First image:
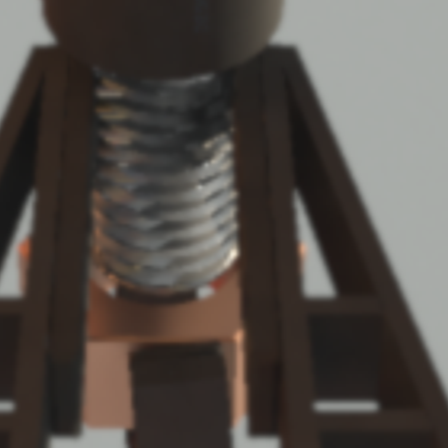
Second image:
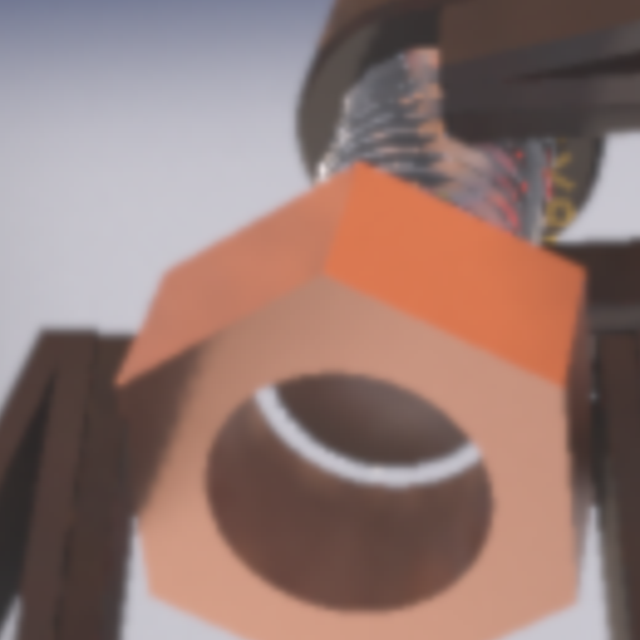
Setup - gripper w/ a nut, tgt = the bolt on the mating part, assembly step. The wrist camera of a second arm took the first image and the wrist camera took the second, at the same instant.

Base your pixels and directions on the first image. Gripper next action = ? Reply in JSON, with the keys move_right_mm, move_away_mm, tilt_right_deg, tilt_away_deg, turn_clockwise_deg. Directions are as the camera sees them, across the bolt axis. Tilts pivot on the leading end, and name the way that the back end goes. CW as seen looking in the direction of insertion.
{"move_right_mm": 0.1, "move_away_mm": 0.0, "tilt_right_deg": 0, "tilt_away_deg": 0, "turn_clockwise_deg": 0}
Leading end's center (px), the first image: [161, 244]
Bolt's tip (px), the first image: [162, 242]
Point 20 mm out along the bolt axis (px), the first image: [162, 409]
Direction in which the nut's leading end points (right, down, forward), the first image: [0.00, -0.77, -0.64]
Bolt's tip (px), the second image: [383, 371]
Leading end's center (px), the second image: [383, 371]
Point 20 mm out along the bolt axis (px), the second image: [310, 634]
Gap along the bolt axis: 0.2 mm
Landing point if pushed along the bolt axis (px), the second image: [383, 369]
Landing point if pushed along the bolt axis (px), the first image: [161, 242]
